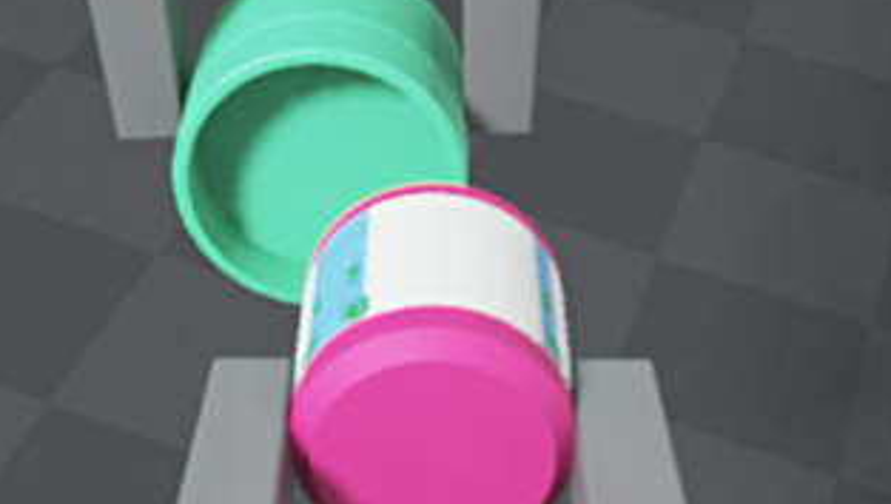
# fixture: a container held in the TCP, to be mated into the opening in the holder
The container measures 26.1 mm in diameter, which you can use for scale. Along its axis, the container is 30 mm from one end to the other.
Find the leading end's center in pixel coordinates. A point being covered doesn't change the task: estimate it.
(433, 284)
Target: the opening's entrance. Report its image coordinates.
(320, 185)
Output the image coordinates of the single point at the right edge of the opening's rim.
(453, 194)
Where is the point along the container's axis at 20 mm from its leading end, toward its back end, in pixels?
(433, 396)
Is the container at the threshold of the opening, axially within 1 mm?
no
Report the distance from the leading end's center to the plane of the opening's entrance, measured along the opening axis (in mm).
11.5
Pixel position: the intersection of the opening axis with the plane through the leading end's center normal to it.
(314, 242)
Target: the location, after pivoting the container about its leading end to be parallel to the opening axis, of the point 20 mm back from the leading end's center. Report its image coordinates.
(432, 399)
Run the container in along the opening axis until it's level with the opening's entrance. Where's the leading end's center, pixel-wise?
(433, 227)
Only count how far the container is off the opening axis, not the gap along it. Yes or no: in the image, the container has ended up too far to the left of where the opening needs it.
No
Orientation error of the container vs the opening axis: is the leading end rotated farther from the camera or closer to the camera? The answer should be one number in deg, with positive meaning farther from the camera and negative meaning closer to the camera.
1
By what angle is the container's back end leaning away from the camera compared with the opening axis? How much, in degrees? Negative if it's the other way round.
-1
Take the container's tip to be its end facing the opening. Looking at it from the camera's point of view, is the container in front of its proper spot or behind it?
behind
